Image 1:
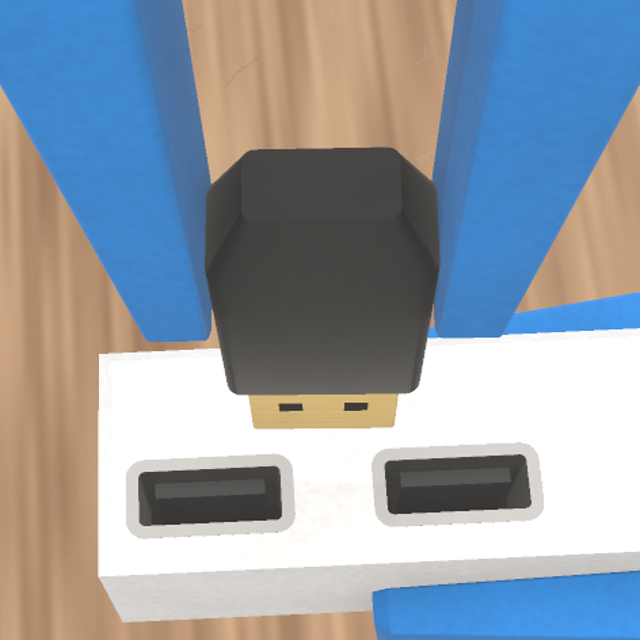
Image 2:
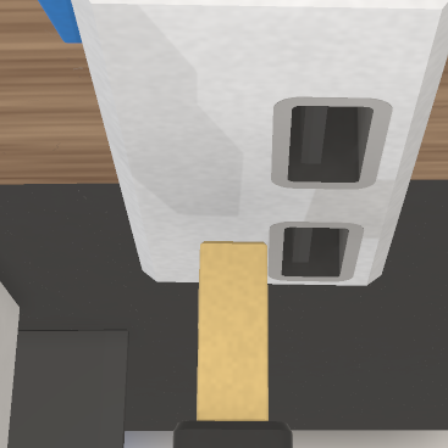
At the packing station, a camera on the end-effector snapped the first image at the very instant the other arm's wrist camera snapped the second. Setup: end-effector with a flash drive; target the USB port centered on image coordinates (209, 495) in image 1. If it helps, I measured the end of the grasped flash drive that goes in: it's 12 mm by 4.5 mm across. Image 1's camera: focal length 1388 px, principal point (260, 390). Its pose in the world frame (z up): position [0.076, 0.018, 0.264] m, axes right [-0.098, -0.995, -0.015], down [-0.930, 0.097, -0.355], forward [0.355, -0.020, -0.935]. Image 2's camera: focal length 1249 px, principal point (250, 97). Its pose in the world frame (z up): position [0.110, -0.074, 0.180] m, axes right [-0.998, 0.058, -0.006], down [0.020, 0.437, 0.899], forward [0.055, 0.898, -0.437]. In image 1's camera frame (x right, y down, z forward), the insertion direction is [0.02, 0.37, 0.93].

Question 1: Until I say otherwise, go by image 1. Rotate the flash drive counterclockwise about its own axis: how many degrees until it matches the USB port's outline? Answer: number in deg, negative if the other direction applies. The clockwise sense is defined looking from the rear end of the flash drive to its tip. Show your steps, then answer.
Across its tip, its midline runs from (253, 405) to (393, 403)
Matched to the USB port, that would run from (253, 408) to (393, 400)
So it's rolled about 3° clockwise
=> +3
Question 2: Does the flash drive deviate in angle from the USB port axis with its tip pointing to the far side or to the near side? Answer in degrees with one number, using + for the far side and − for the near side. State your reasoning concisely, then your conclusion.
If it were straight, the flash drive would be seen about 21° from end-on
It's seen about 20° from end-on
Its rear end leans 21 - 20 = 1° to the near side, so its tip points to the far side
=> +1
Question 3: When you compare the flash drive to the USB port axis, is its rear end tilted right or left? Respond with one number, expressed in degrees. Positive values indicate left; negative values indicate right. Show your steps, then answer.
Tip at (323, 404)
30 mm back along its center line: (321, 249)
If it were straight, that would be at (332, 240)
The difference has a component of 11.6 px left
At about 15.29 px/mm, that's 11.6 / 15.29 = 0.8 mm
Its rear end leans asin(0.8 / 30) = 2° that way, so its tip points right
=> +2
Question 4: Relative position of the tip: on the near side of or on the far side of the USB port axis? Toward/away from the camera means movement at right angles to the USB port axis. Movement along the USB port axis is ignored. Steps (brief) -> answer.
Image 1: tip at (323, 404), USB port at (209, 495)
Image 2: tip at (231, 265), USB port at (313, 253)
Let g be the gap along the axis, d the offset away from image 1's camera, and s the offset to the right in image 1
s ≈ 10.2 mm
In image 1 it looks 5.9 mm out along the axis: 0.3 g + 0.94 d - 0.13 s = 5.9
In image 2 it looks 0.9 mm out along the axis: 0.95 g - 0.01 d - 0.32 s = 0.9
Solving: g = 4.4 mm, d = 6.3 mm
=> far side
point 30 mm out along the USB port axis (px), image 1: (185, 362)
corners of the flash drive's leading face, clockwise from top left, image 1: (253, 380), (393, 379), (394, 428), (253, 430)
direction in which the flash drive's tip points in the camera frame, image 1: [0.05, 0.35, 0.94]
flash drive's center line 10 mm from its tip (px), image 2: (230, 408)
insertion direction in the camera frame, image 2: [0.02, -0.90, 0.43]
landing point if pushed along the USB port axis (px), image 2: (232, 207)
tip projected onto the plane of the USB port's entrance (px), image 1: (322, 422)
